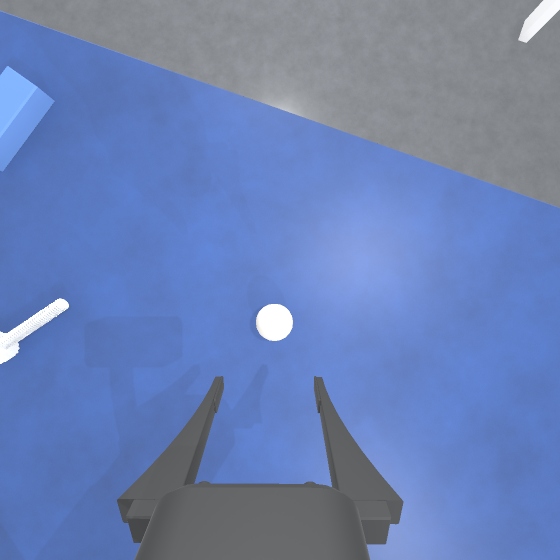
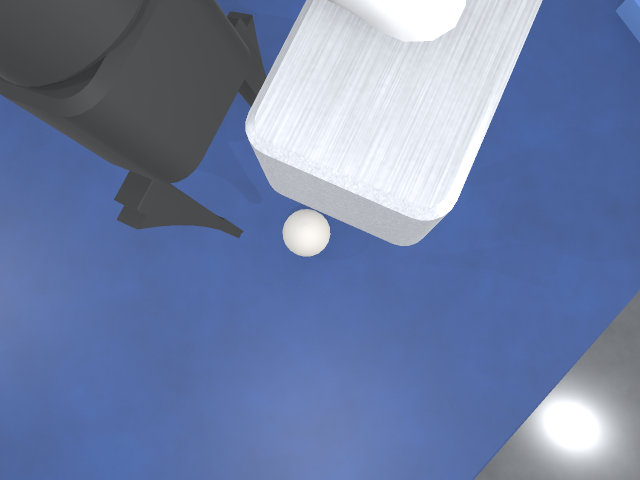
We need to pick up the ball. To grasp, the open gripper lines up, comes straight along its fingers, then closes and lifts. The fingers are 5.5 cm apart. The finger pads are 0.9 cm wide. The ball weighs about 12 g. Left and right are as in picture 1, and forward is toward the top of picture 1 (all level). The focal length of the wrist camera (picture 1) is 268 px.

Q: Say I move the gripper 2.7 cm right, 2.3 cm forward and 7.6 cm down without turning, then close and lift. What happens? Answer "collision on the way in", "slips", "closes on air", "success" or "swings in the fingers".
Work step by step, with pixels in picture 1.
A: Open fingertips: [272, 326] and [334, 326]
Their height above the table: 2.3 cm
Way in: a finger hits the ball at [272, 331].
Answer: collision on the way in

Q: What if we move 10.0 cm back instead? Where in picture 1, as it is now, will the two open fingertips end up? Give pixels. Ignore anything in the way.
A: [222, 549] and [314, 550]

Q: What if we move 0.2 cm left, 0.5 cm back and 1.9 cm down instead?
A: [227, 378] and [308, 379]

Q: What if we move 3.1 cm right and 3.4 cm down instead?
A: [275, 365] and [350, 365]

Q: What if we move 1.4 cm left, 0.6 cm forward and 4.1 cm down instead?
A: [217, 355] and [289, 355]

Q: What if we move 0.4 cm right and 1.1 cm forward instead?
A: [230, 364] and [320, 364]

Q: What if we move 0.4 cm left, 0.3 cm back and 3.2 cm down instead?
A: [227, 369] and [302, 369]

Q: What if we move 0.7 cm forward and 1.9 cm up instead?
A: [216, 381] and [318, 381]

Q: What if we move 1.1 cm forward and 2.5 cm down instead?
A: [231, 354] and [309, 354]
